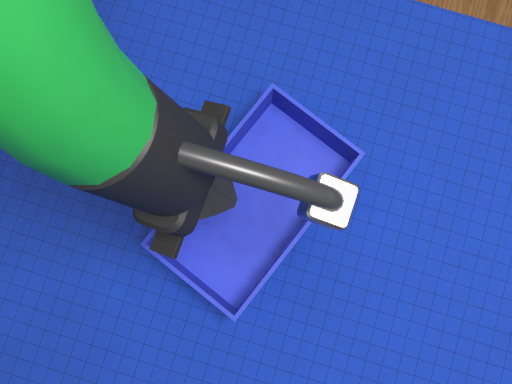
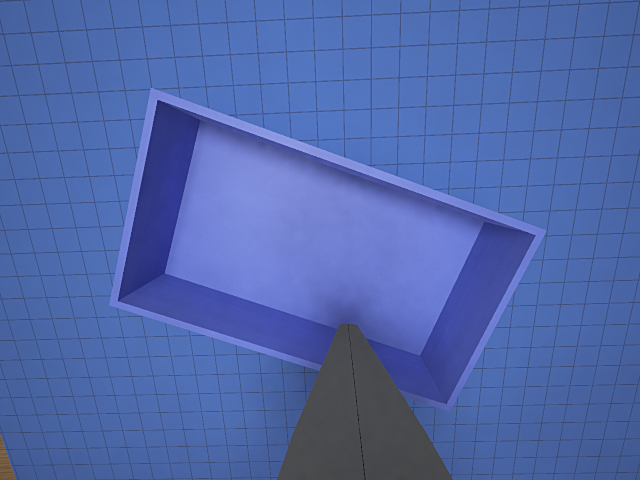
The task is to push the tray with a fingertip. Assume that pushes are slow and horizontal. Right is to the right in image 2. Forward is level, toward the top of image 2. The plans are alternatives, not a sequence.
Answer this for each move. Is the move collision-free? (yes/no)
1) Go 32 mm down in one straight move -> yes
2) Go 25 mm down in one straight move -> yes
